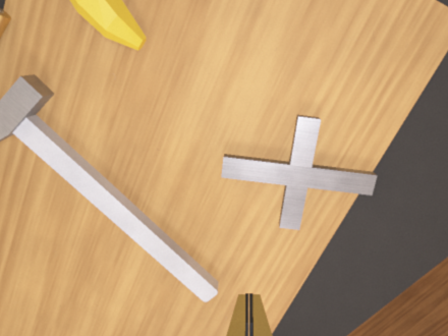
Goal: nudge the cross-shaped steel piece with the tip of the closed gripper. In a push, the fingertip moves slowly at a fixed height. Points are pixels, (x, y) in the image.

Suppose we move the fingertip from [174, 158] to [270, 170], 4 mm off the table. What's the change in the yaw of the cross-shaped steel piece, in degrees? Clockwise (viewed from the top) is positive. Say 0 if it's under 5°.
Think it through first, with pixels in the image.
In the image, it goes mostly right.
The center of mass is at [298, 174].
The push's line passes through the center of mass.
Pushing right, through the center of mass, slides it with almost no turn.
Answer: 0
